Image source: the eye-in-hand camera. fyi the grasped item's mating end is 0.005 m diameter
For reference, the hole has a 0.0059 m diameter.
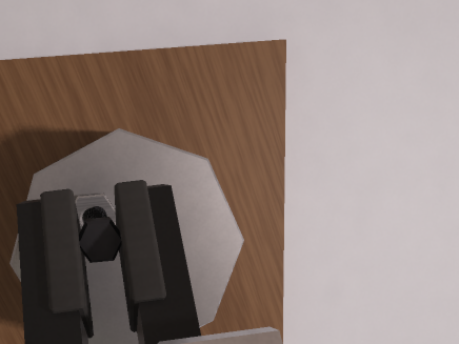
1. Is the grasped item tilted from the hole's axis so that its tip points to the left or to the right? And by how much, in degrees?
1.2° right
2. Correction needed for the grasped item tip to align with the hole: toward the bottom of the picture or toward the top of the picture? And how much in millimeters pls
2 mm down
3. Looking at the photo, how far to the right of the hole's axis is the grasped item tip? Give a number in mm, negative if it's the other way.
1
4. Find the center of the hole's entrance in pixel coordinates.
(93, 218)
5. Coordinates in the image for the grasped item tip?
(96, 215)
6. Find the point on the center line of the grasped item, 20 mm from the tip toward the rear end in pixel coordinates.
(98, 228)
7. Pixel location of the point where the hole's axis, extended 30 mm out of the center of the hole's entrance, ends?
(97, 239)
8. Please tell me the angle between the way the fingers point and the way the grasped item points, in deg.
53.1
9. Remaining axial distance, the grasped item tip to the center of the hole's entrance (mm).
Unclear from nearly end-on: probably 4 to 18 mm. A look from the side would help.
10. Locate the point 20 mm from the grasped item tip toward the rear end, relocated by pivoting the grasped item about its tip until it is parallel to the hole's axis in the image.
(100, 228)
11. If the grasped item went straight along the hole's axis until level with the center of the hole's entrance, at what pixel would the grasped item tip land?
(95, 212)
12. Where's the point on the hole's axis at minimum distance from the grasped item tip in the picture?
(93, 222)
